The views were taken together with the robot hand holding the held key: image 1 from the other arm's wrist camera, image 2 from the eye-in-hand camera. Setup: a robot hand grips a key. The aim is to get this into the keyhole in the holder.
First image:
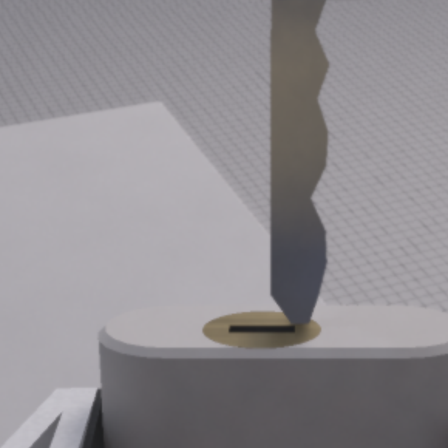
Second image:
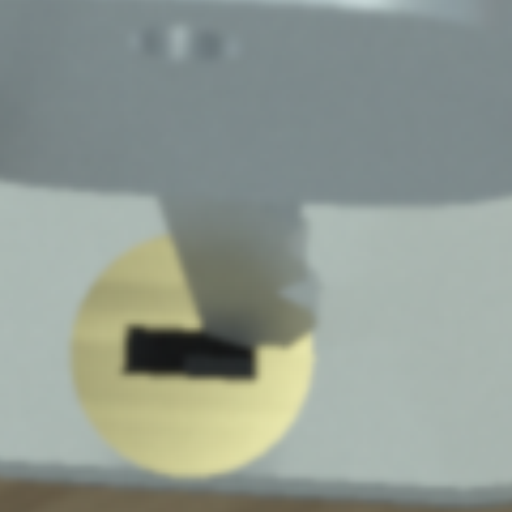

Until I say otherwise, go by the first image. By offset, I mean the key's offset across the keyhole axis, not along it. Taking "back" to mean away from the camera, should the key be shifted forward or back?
forward
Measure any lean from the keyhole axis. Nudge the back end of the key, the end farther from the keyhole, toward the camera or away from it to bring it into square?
Toward the camera
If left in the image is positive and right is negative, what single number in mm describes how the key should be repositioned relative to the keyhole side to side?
+3.9 mm
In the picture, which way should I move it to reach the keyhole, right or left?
left
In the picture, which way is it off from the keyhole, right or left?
right
